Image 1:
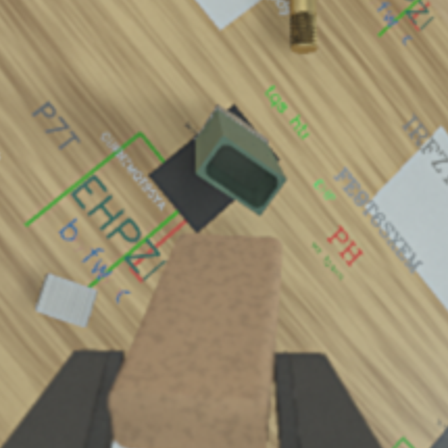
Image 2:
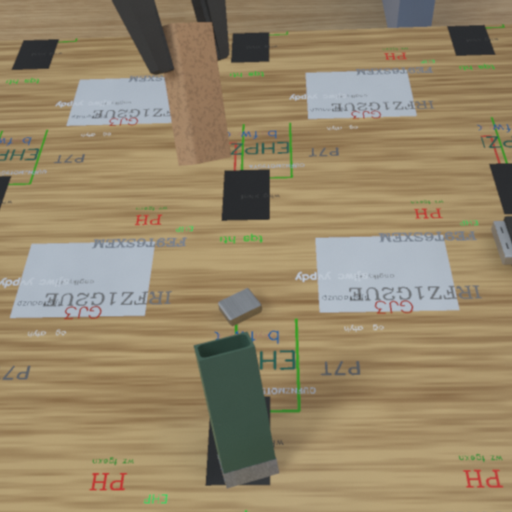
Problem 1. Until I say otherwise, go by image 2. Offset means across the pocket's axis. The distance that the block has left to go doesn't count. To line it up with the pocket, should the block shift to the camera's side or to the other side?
the camera's side
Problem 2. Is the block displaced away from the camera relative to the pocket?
Yes
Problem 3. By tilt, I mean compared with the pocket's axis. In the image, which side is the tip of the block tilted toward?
Left
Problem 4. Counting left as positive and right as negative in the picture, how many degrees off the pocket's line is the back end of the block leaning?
-2.4°
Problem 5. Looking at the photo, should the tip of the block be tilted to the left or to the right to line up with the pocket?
To the right.
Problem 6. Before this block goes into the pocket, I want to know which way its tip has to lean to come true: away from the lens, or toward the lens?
Away from the lens
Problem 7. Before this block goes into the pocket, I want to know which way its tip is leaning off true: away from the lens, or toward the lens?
Toward the lens
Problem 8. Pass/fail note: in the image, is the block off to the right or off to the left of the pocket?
Off to the right
